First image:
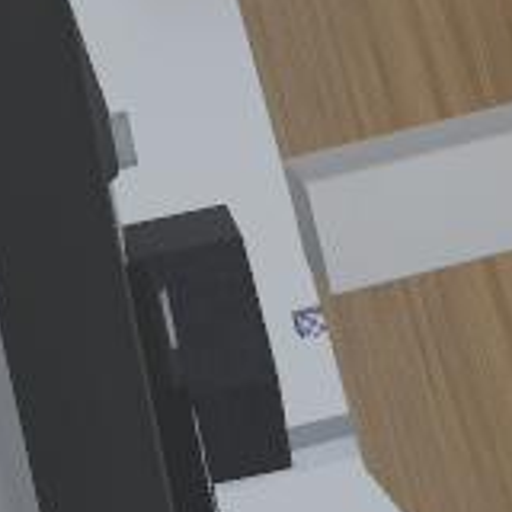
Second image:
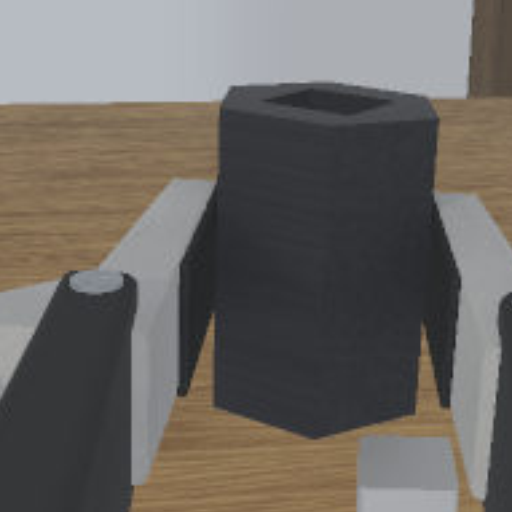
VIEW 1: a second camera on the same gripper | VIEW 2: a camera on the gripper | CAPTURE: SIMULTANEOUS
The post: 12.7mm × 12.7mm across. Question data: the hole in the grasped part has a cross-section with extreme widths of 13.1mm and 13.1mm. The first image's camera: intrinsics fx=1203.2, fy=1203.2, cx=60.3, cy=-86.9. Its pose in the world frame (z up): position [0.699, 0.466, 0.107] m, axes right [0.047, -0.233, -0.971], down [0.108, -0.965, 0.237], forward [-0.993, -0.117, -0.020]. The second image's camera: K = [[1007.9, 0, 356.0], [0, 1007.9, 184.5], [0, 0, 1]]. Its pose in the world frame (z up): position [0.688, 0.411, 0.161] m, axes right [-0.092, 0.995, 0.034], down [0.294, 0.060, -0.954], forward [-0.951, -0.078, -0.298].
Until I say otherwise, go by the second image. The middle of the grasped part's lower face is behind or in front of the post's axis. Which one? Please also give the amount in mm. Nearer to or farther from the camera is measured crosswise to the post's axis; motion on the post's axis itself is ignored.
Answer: behind, 7 mm

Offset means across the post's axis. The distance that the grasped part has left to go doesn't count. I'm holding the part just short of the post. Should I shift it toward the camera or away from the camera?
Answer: I should shift it toward the camera.

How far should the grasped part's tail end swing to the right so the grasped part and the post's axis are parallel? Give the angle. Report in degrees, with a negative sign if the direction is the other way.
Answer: -1

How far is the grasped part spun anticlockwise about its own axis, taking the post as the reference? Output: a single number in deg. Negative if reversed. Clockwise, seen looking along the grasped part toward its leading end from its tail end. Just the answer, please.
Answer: -29

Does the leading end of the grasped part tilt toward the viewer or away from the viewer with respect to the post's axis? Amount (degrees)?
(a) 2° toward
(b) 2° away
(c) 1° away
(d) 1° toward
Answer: a

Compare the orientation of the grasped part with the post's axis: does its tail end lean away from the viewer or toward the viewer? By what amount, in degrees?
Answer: away, 2°

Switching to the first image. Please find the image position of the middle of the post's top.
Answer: (305, 225)

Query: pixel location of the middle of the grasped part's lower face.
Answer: (258, 328)

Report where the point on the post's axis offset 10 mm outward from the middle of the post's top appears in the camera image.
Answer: (219, 246)

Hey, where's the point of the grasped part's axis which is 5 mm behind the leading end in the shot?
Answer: (216, 337)

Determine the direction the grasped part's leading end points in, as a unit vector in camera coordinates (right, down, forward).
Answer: [0.98, -0.21, -0.02]

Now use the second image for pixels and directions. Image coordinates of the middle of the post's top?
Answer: (407, 461)

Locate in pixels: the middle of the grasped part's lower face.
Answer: (314, 385)

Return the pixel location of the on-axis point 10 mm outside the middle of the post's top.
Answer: (410, 395)

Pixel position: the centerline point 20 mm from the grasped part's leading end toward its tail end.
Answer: (321, 248)

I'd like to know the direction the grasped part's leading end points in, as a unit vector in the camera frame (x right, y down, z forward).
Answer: [-0.06, 0.96, 0.26]

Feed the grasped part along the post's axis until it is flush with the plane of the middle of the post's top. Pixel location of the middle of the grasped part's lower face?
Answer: (313, 431)

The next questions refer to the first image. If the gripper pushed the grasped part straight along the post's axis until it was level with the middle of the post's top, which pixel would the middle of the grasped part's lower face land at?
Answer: (317, 313)

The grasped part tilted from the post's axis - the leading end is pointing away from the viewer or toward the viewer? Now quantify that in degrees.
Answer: toward, 2°

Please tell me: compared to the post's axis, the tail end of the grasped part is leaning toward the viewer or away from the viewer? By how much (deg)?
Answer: away, 2°
